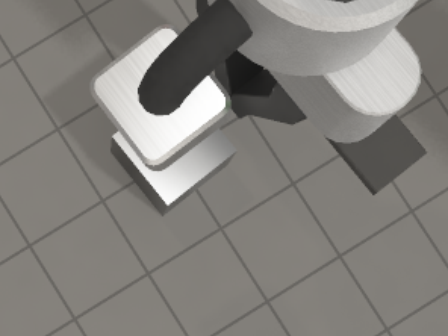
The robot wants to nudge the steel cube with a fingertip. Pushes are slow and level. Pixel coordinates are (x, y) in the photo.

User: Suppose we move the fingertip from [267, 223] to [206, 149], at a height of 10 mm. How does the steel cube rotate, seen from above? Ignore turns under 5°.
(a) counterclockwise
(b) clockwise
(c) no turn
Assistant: a
